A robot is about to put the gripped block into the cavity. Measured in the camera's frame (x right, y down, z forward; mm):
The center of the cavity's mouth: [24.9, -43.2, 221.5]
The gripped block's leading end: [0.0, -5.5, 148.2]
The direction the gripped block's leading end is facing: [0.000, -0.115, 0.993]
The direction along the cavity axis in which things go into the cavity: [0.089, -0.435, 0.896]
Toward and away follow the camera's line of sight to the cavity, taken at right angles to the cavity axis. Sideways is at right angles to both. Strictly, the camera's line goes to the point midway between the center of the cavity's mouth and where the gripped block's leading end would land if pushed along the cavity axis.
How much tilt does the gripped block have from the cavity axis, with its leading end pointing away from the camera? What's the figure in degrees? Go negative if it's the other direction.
20
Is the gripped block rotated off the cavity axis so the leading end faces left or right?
left
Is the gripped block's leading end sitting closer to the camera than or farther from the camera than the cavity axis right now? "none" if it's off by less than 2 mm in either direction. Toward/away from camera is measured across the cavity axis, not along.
farther
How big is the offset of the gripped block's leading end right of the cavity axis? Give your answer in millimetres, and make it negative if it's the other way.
-17
